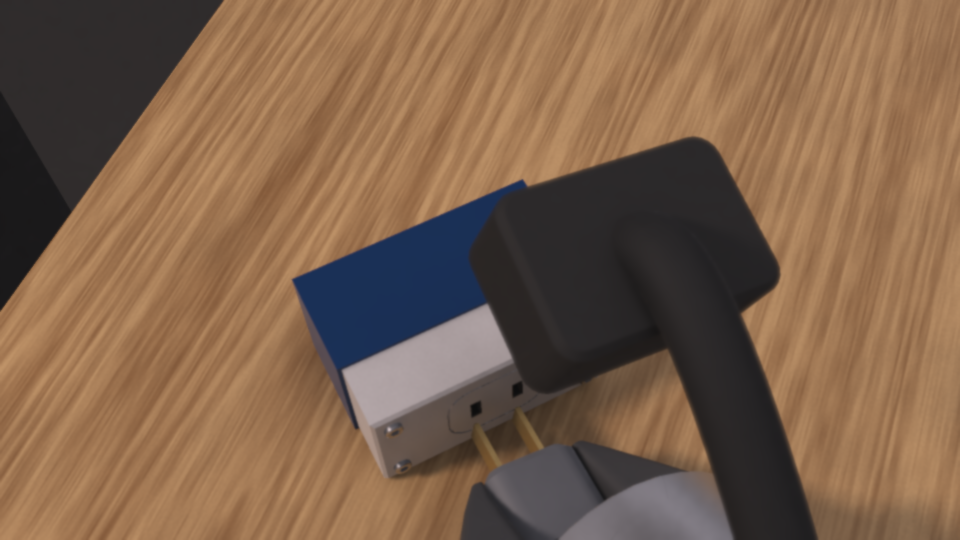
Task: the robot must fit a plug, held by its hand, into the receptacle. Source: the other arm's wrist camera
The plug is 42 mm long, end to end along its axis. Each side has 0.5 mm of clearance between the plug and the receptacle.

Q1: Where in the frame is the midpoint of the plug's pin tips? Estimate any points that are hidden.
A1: x=494, y=420
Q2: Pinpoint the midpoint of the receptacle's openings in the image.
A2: x=496, y=399
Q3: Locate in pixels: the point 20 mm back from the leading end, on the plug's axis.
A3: x=529, y=481
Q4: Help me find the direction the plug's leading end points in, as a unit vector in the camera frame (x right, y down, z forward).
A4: [-0.45, -0.74, 0.50]
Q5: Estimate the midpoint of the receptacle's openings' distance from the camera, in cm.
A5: 31.0 cm
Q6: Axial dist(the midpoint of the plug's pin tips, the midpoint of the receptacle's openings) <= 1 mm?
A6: no
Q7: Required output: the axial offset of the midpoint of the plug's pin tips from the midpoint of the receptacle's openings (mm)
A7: 4.3 mm
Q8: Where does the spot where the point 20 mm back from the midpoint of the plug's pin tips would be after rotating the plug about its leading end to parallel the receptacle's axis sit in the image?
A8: x=529, y=481
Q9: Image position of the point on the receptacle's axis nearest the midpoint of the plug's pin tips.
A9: x=504, y=411
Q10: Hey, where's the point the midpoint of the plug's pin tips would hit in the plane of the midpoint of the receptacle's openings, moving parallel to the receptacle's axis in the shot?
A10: x=487, y=407
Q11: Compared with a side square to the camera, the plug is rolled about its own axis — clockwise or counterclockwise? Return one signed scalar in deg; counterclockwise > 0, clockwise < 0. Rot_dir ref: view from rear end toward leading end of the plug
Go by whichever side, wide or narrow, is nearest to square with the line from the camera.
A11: -21
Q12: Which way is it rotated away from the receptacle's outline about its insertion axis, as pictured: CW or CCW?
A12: CW
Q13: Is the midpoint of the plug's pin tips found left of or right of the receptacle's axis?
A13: left
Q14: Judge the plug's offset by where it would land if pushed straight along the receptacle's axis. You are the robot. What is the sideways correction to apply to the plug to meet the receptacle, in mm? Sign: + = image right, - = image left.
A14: +3.4 mm
